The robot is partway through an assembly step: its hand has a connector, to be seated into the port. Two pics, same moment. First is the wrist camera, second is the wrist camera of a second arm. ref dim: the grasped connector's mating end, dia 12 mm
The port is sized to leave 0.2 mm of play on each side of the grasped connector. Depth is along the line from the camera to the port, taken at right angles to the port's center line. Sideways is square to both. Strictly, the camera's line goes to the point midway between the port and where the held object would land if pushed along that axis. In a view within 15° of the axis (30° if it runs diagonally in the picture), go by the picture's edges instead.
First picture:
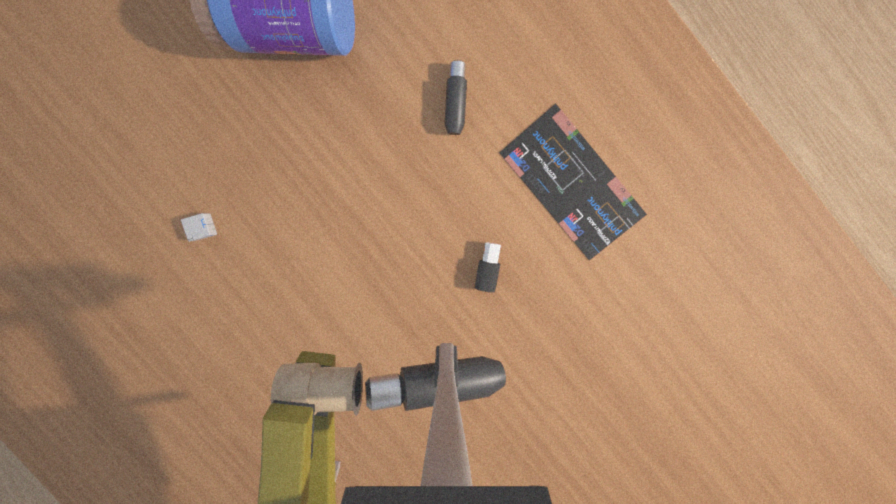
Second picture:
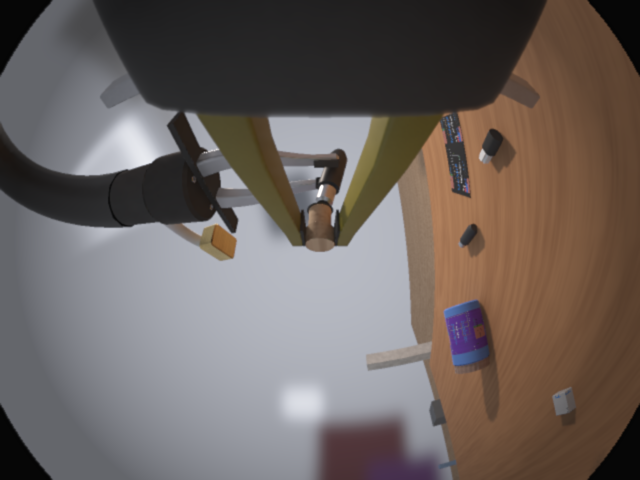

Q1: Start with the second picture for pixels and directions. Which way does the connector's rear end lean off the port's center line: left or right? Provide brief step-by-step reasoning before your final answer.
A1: Tip at [323, 203]
50 mm back along its center line: [338, 156]
If it were straight, that would be at [323, 156]
The difference has a component of 15.0 px right
At about 1.24 px/mm, that's 15.0 / 1.24 = 12.1 mm
Its rear end leans asin(12.1 / 50) = 14° that way, so its tip points left
Final answer: right

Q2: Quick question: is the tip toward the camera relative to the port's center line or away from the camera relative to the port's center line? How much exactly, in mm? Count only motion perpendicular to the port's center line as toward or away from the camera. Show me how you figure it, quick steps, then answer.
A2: The second picture: tip at [323, 203], port at [320, 210]
The first picture: tip at [365, 394], port at [358, 388]
Let g be the gap along the axis, d the offset away from the second picture's camera, and s the offset to the right in the second picture
s ≈ 2.3 mm
In the second picture it looks 4.4 mm out along the axis: 0.79 g - 0.61 d + 0.01 s = 4.4
In the first picture it looks 2.2 mm across the axis (down is positive): -0.76 d - 0.65 s = 2.2
Solving: g = 1.8 mm, d = -4.9 mm
Final answer: toward, 4.9 mm

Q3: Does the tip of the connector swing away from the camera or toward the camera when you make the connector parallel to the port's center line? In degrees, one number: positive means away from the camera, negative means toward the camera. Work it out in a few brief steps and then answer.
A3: Tip at [323, 203]
50 mm back along its center line: [338, 156]
If it were straight, that would be at [323, 156]
The difference has a component of 1.8 px toward the camera
At about 0.95 px/mm, that's 1.8 / 0.95 = 1.9 mm
Its rear end leans asin(1.9 / 50) = 2° that way, so its tip points away from the camera
Final answer: -2

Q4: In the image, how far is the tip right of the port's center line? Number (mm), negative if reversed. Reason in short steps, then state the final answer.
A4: Tip at [323, 203], port at [320, 210]
Gap along the axis ≈ 1.9 mm
Pushed straight in, it lands at [323, 206]
Its miss has a component of 3.4 px right
Scale that way ≈ 1.5 px/mm
Offset = 3.4 / 1.5 = 2.3 mm
Final answer: 2.3
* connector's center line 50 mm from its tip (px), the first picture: [491, 375]
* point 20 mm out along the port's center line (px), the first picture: [414, 387]
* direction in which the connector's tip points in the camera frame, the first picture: [-0.96, 0.05, -0.27]
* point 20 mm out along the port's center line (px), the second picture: [320, 189]
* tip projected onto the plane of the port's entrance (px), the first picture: [360, 394]
